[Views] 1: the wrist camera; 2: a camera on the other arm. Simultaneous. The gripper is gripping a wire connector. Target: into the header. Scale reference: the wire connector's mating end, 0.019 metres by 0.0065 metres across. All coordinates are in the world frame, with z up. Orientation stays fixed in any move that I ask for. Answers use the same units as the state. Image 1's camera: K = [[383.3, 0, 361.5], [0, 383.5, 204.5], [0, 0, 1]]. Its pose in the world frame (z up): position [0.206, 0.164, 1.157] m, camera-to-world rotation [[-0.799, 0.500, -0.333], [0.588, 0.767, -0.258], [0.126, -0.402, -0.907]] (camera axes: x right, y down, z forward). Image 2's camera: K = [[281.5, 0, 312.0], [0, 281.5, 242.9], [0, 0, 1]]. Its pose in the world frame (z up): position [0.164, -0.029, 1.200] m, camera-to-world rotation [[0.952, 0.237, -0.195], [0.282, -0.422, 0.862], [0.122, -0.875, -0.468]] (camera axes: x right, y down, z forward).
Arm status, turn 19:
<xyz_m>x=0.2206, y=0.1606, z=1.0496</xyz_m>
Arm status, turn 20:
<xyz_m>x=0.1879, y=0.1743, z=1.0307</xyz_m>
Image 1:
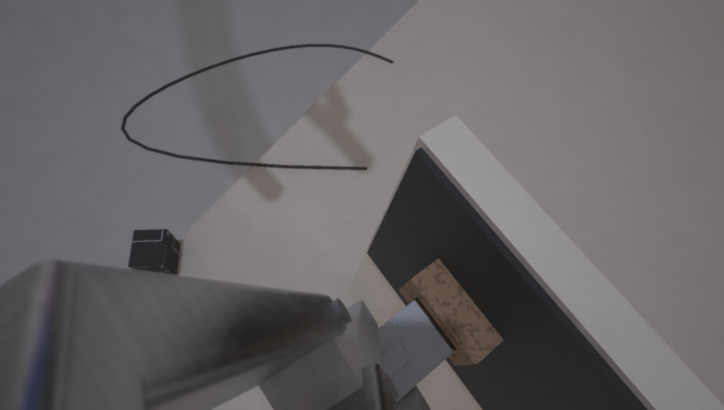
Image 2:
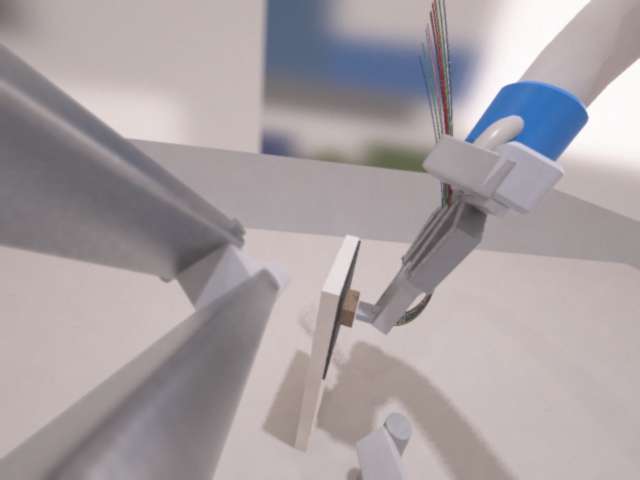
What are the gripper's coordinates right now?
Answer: x=0.1879, y=0.1743, z=1.0307

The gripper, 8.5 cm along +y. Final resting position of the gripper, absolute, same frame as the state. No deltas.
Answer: x=0.1879, y=0.2593, z=1.0307
